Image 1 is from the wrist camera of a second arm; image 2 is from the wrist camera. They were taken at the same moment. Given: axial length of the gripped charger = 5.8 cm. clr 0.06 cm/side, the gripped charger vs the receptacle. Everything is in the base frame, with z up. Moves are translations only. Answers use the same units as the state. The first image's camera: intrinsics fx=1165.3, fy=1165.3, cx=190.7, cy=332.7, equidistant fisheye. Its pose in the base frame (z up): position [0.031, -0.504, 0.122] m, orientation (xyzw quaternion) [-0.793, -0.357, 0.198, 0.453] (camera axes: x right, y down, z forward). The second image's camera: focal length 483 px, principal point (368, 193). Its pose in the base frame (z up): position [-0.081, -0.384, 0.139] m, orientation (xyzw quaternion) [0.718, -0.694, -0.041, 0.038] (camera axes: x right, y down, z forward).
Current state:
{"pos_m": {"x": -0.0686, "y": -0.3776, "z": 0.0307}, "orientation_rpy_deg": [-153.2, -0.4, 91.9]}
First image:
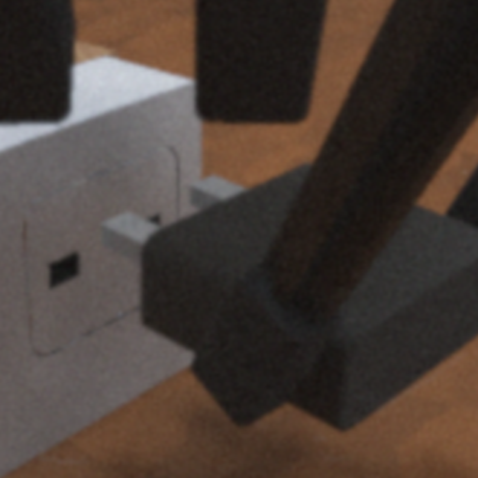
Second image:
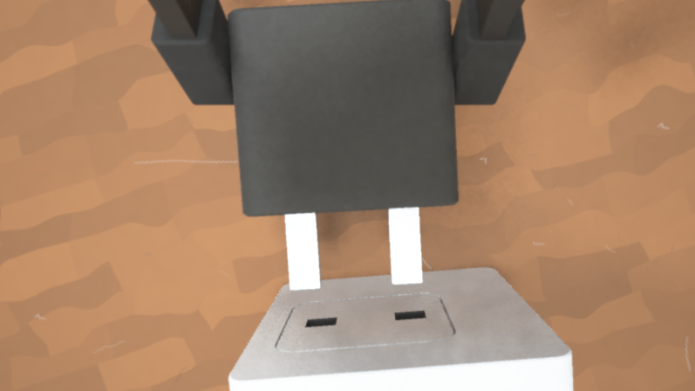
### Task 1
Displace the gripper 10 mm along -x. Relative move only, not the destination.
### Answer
{"x": -0.0100, "y": 0.0000, "z": 0.0000}
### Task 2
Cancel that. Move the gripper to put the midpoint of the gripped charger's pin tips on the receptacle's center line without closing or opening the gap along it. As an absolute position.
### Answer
{"x": -0.0685, "y": -0.3784, "z": 0.0184}
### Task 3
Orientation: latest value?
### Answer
[-153.2, -0.4, 91.9]
